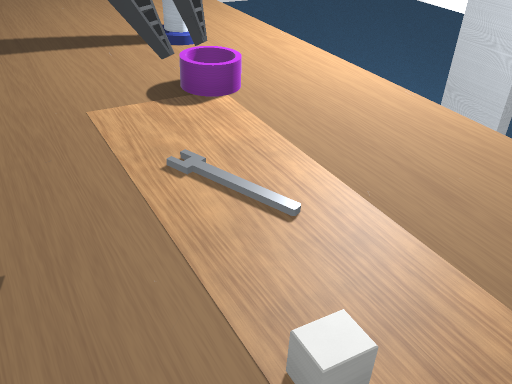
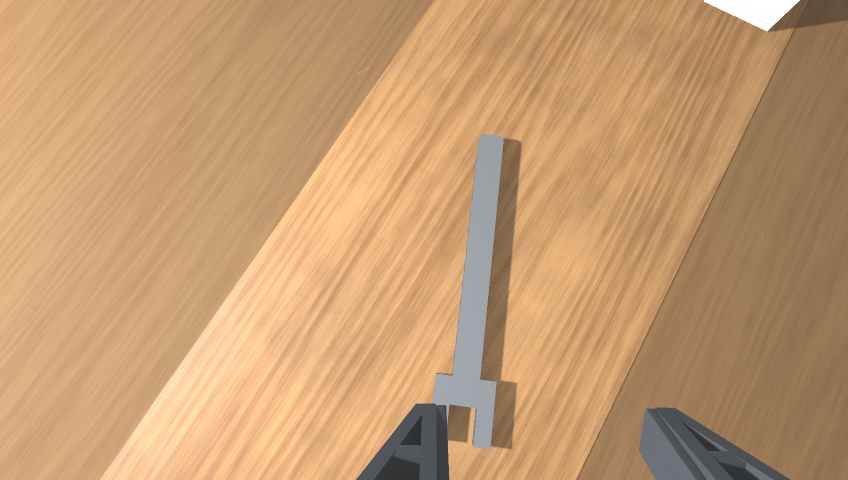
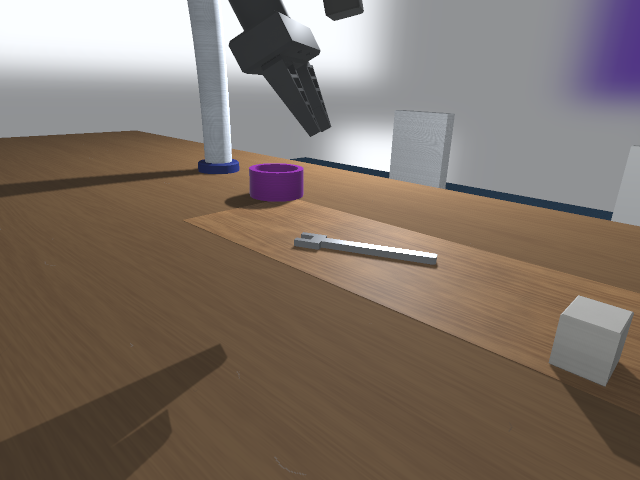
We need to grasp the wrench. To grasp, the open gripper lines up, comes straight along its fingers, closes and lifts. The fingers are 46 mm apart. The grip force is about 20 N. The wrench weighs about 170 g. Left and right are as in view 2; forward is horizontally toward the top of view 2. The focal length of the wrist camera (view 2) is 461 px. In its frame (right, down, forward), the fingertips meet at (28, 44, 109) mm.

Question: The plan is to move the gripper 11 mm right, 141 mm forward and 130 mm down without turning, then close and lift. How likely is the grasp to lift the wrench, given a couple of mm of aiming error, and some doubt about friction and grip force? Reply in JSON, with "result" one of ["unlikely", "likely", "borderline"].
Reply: {"result": "borderline"}

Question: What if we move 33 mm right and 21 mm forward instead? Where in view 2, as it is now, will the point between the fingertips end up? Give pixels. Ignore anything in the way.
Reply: (673, 338)

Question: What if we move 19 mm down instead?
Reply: (527, 416)

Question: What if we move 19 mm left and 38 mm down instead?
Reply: (455, 407)

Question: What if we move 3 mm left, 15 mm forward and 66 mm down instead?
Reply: (491, 356)
